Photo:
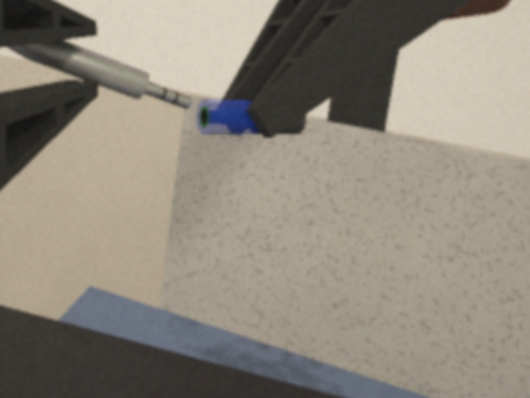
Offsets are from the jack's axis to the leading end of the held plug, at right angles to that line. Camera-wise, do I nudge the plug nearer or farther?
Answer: nearer
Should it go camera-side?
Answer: Yes.
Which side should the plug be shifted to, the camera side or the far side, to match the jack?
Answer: The camera side, 1.6 mm.
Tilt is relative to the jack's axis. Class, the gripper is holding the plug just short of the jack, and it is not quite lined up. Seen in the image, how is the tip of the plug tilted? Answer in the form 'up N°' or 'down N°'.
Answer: down 17°
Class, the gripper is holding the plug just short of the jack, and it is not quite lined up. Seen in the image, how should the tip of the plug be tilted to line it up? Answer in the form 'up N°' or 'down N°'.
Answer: up 17°
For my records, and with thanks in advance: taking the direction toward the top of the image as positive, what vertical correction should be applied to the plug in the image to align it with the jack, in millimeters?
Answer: -3.3 mm
